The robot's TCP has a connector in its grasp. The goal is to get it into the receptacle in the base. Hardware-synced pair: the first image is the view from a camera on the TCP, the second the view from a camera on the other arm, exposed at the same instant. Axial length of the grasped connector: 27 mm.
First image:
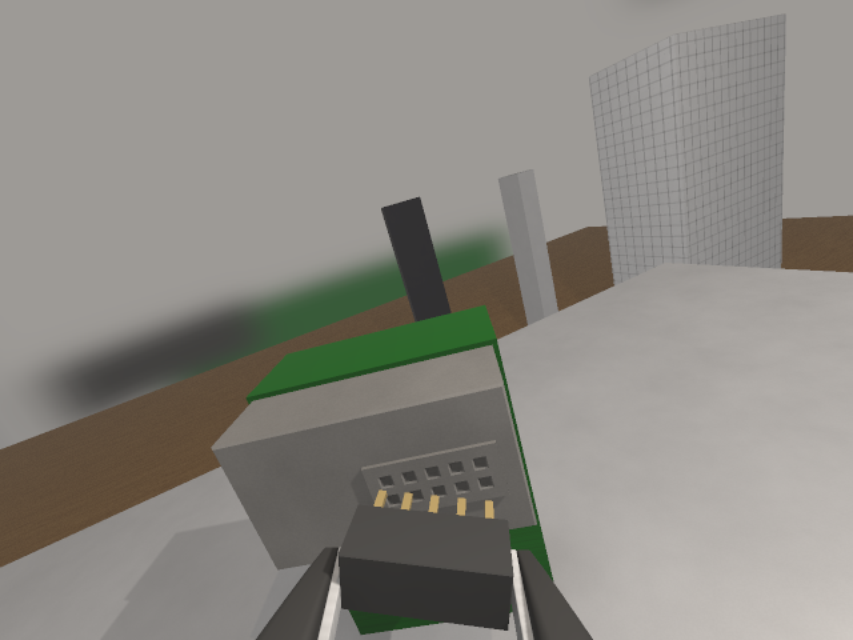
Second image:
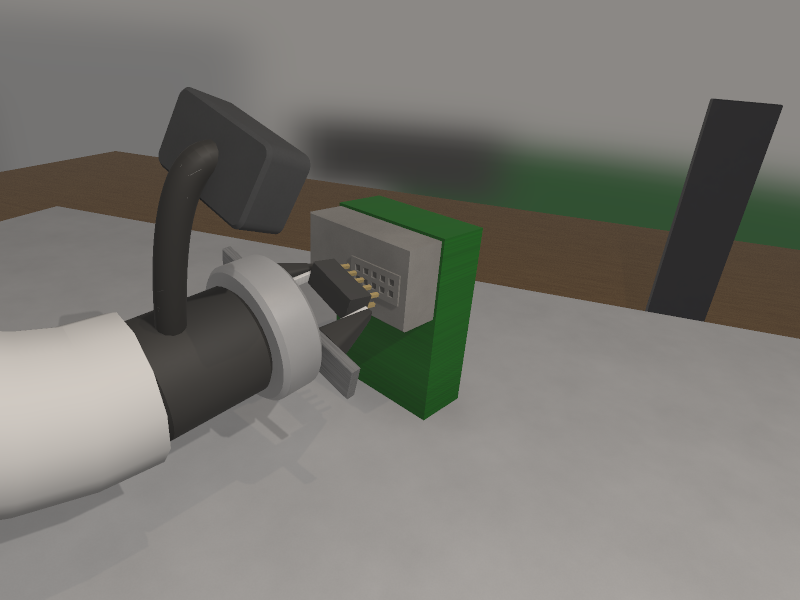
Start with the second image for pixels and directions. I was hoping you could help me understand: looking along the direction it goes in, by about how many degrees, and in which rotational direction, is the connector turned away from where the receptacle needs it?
16.1° clockwise
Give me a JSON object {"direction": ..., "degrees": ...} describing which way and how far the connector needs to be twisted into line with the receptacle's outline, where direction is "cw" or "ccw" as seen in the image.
{"direction": "ccw", "degrees": 16.1}
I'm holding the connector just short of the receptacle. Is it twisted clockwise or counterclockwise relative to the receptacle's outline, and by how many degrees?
Clockwise, 16.1 degrees.
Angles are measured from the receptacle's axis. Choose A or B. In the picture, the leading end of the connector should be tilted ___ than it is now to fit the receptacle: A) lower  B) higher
B
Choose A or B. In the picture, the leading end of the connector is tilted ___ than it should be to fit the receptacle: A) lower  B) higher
A
